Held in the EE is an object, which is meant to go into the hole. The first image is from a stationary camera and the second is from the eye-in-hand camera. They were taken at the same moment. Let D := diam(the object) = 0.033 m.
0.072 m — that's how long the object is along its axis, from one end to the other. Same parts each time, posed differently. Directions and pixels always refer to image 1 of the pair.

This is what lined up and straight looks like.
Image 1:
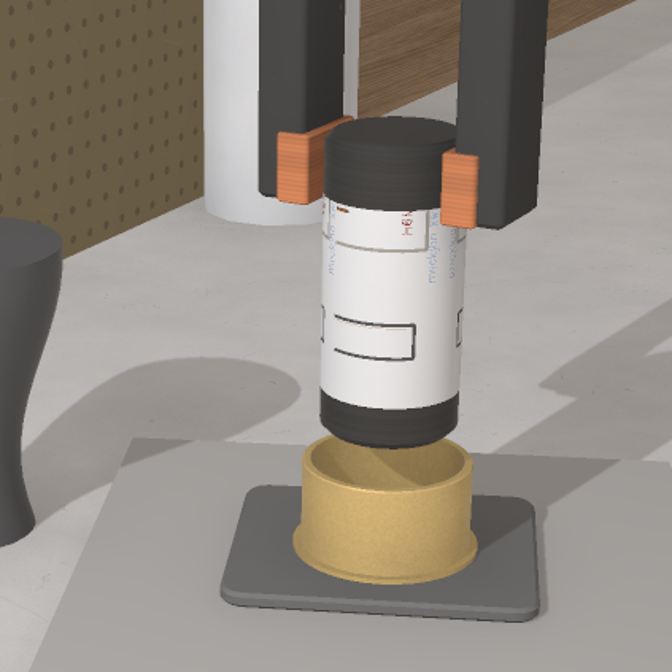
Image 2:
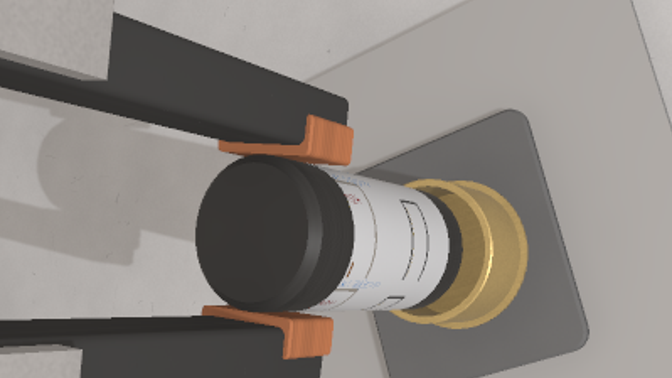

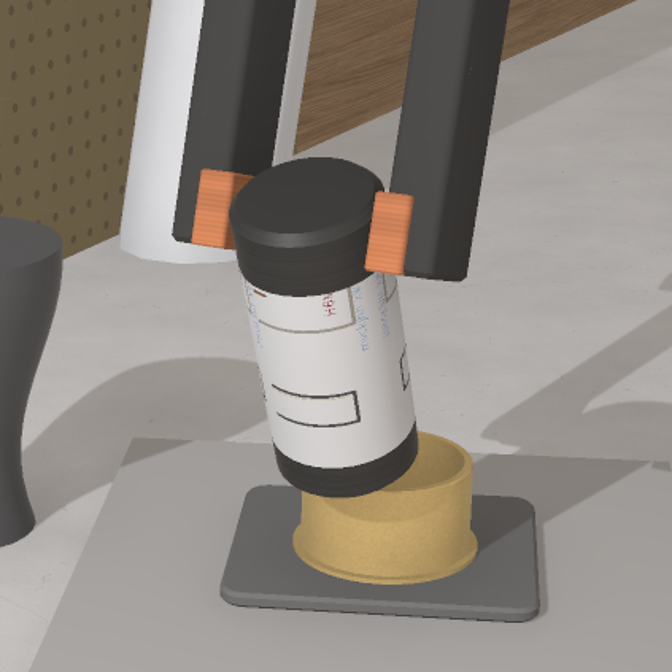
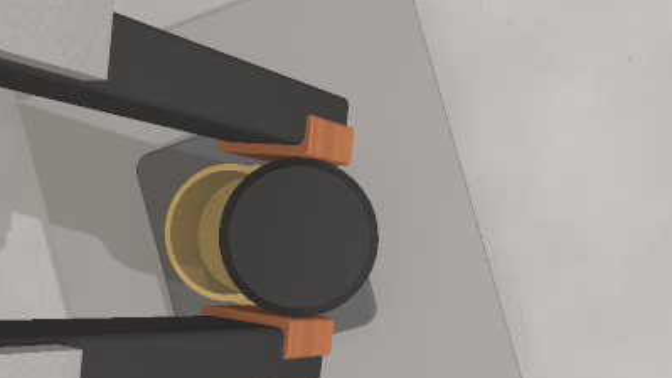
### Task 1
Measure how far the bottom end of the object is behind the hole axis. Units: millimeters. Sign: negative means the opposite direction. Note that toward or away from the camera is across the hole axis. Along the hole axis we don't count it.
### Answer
-20.1

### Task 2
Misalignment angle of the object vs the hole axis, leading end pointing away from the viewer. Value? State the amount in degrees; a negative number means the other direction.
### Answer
18
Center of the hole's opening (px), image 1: (387, 458)

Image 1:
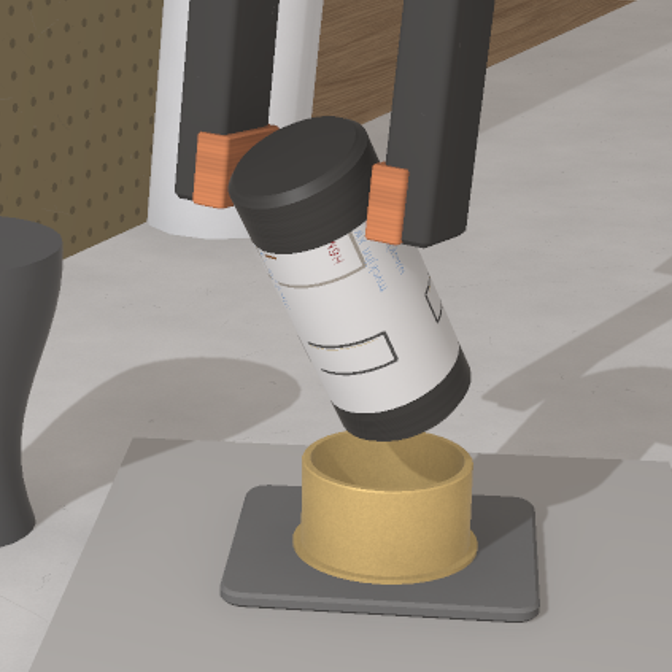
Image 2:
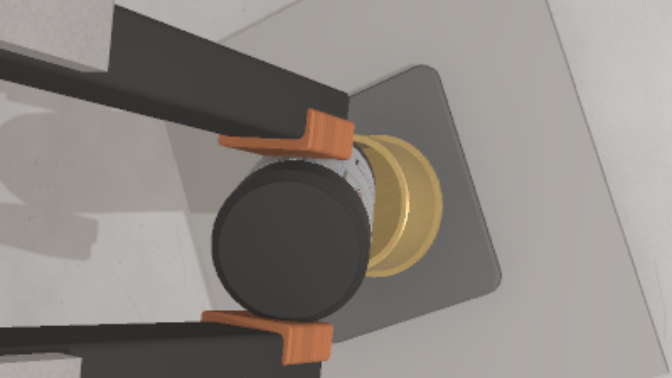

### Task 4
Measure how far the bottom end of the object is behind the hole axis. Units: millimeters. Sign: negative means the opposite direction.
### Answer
-0.8

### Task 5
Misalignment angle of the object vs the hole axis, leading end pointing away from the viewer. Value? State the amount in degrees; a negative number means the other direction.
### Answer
18
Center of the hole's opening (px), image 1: (387, 458)

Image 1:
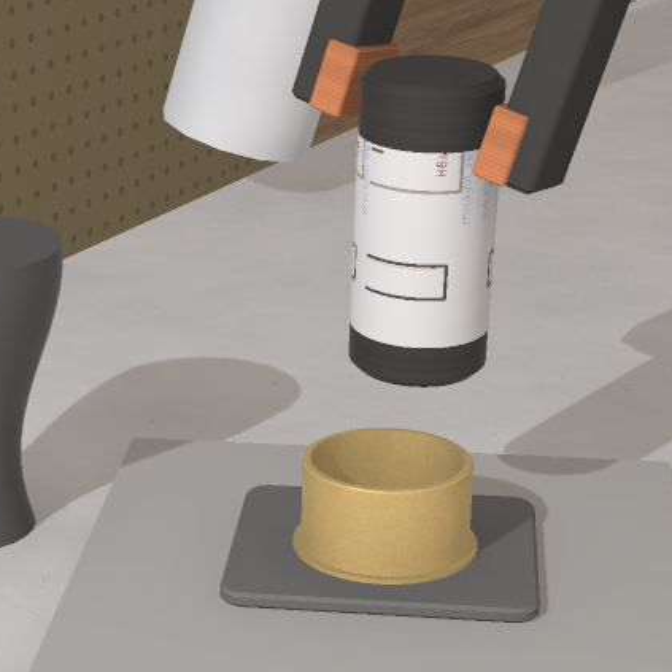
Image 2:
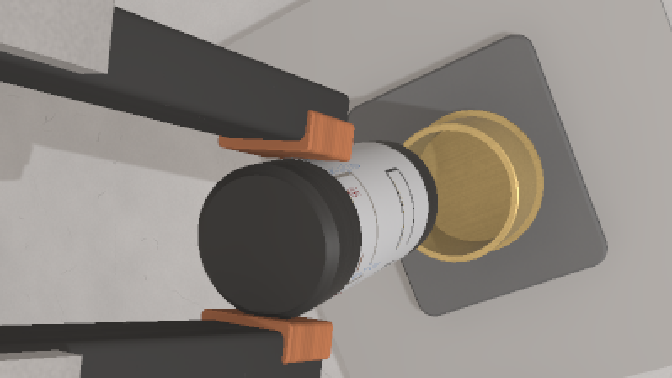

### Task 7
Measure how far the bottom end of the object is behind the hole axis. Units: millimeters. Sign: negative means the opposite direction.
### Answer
10.8

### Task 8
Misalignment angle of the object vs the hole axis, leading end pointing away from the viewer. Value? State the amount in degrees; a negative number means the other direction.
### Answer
3
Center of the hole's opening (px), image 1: (387, 458)
